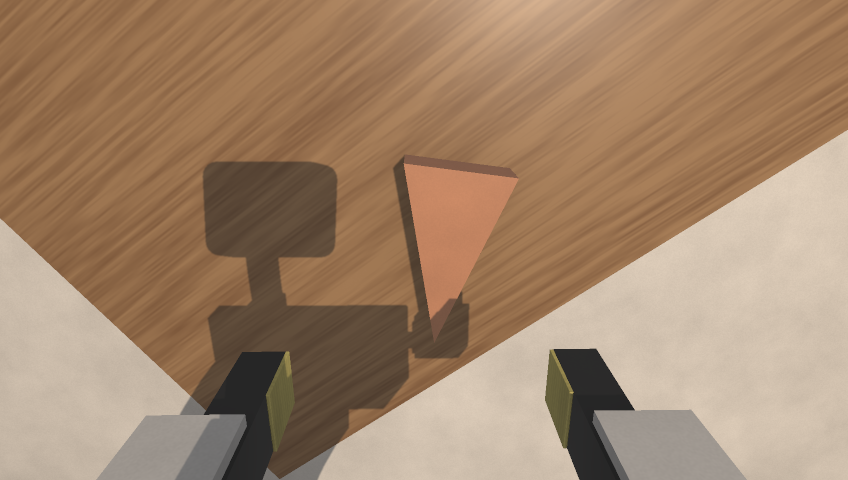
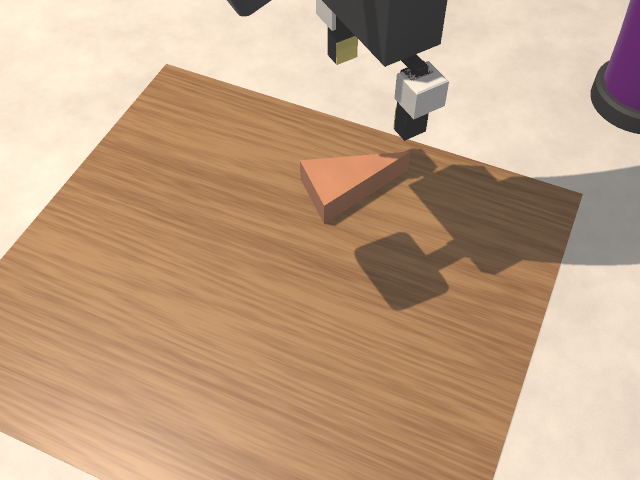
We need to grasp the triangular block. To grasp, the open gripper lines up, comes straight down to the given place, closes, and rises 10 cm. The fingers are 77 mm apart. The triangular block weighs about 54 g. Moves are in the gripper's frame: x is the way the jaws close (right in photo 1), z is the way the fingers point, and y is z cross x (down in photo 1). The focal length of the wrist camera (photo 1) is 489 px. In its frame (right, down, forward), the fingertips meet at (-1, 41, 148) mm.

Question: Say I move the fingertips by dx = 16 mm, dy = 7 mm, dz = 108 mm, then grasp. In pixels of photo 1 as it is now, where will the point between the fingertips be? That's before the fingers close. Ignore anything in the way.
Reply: (449, 261)

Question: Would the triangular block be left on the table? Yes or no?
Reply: No
